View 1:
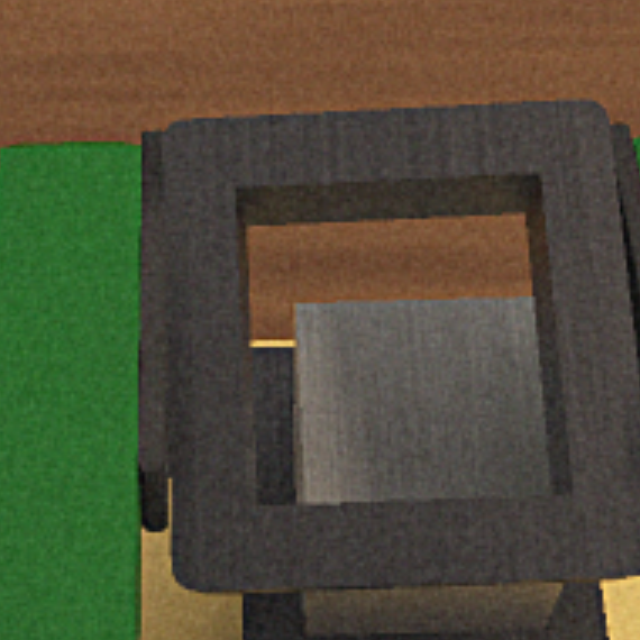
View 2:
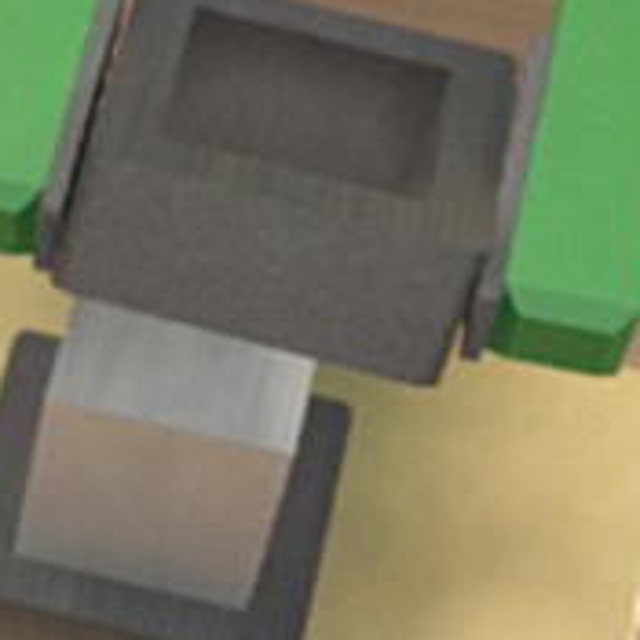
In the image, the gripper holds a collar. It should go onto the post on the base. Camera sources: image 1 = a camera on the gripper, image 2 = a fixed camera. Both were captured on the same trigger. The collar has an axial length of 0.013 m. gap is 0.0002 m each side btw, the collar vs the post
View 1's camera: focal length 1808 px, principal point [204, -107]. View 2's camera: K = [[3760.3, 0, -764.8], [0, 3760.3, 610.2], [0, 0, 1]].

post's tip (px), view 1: [430, 421]
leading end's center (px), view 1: [394, 361]
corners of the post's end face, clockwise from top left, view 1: [295, 303], [544, 296], [578, 549], [307, 556]
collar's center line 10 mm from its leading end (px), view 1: [397, 341]
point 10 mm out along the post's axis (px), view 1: [440, 370]
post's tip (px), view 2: [192, 335]
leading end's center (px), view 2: [263, 238]
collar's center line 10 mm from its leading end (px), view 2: [298, 133]
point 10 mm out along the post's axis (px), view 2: [213, 254]
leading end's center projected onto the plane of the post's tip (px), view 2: [234, 342]
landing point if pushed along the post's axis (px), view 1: [386, 426]

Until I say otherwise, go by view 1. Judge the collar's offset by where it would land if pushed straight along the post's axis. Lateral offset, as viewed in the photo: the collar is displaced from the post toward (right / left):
Left

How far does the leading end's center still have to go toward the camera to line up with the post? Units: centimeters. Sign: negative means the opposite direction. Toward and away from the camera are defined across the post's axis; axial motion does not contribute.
-0.11

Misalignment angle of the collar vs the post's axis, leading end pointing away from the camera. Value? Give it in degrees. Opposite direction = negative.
15

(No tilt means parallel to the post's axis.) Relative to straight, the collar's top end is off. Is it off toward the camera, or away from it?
toward

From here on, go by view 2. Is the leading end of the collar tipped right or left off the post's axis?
left

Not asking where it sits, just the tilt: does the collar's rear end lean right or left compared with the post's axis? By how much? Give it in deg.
right, 3 degrees
